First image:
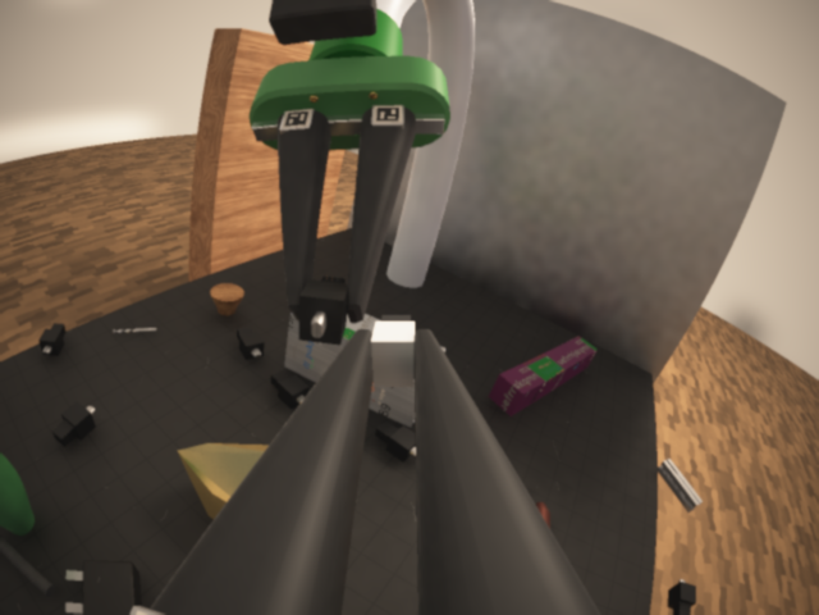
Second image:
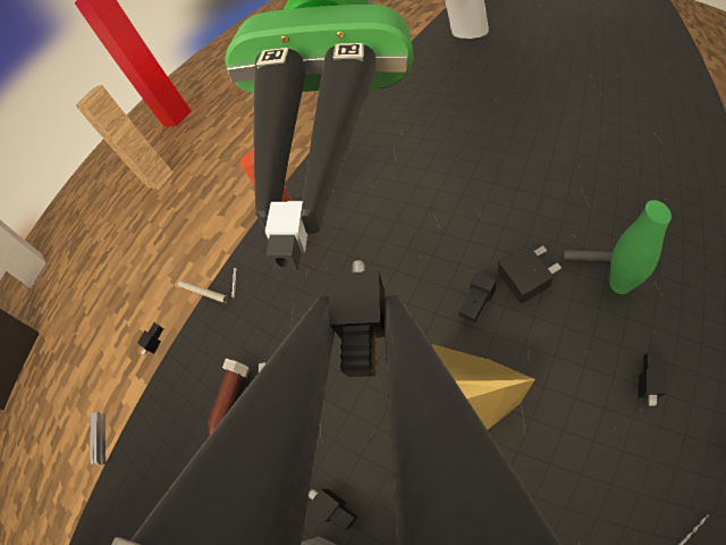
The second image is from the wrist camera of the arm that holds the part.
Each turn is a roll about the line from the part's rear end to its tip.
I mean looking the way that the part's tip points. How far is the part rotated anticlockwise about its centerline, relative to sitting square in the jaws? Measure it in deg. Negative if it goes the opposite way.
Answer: 8
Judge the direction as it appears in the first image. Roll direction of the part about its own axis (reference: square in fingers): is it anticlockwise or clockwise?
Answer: clockwise
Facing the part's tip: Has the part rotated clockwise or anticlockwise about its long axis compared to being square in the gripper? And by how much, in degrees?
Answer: clockwise, 8°
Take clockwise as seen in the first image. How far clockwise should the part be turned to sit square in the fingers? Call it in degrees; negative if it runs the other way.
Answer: -8
